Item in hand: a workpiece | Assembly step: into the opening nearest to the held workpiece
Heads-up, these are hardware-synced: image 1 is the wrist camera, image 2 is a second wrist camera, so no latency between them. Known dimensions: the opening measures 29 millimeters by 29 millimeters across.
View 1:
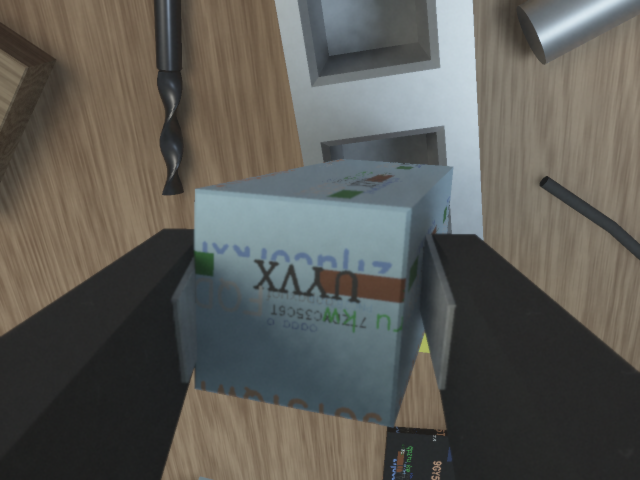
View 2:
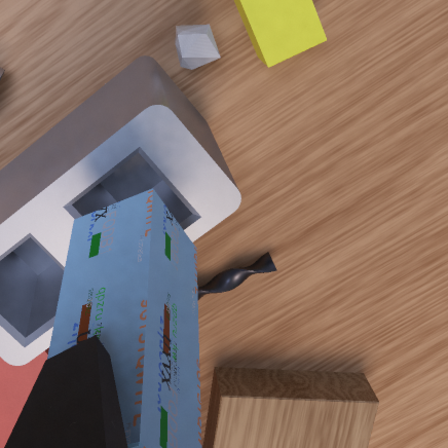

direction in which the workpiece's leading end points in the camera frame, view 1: [0.28, -0.18, 0.94]
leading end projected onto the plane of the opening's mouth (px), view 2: [134, 209]
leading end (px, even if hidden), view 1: [392, 217]
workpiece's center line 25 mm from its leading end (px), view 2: [130, 297]
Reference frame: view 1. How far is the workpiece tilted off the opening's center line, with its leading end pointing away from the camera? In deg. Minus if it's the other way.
15
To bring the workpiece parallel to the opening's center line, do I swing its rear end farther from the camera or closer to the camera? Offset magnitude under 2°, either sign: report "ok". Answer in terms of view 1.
farther
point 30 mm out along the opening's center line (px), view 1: [391, 236]
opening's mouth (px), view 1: [388, 191]
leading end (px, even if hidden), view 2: [135, 232]
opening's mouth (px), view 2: [132, 211]
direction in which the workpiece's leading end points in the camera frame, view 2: [0.07, -0.60, 0.80]
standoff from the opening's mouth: 16.6 mm
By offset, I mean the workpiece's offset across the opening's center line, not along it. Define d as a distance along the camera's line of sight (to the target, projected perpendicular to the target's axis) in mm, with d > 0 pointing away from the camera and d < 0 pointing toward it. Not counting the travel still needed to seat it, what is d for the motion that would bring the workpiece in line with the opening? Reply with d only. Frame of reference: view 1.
-0.9
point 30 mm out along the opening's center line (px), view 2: [136, 257]
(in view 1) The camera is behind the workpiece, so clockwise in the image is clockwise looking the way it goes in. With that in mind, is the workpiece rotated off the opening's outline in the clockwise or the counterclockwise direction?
It's rotated off in the clockwise direction.
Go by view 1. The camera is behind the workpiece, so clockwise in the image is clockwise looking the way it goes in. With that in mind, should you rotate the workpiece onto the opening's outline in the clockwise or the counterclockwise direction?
Rotate it in the counterclockwise direction.
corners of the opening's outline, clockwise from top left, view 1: [328, 148], [437, 133], [444, 233], [343, 244]
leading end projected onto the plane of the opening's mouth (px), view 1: [390, 194]
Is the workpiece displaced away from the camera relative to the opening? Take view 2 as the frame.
No
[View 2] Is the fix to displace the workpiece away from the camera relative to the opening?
Yes
